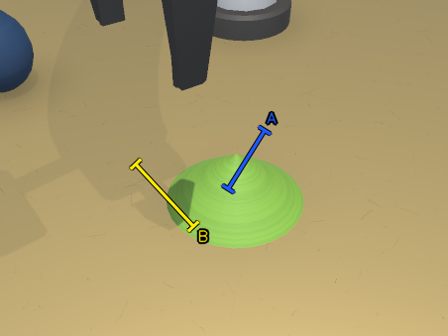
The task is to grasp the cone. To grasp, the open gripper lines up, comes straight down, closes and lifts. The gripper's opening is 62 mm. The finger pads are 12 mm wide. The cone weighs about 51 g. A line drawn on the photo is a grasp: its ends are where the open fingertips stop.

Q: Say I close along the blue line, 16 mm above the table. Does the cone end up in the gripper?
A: No.
